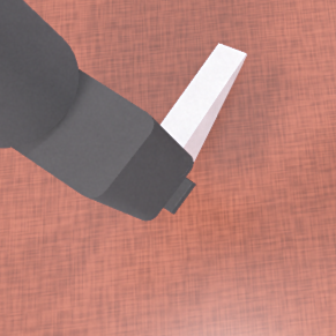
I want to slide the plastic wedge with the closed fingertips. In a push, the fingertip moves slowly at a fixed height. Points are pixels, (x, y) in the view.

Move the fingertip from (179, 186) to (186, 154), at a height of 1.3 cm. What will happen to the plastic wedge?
It slides along with almost no turn.
